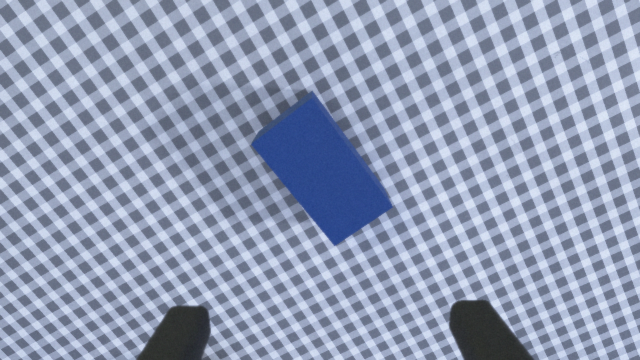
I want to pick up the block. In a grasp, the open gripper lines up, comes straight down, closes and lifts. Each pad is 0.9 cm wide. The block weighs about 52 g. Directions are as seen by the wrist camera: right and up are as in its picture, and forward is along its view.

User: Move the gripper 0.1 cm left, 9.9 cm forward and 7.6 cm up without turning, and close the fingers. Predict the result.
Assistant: It slips out as the fingers close.

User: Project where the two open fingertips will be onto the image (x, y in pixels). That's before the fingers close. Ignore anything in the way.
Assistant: [264, 88] and [383, 86]

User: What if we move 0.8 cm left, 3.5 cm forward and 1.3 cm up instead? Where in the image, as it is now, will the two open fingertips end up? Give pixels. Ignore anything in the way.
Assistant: [214, 242] and [390, 239]

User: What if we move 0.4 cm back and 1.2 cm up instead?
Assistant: [205, 274] and [455, 270]

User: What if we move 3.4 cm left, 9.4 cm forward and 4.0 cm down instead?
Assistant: [189, 338] and [311, 336]

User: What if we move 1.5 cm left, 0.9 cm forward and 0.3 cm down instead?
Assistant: [161, 324] and [381, 319]
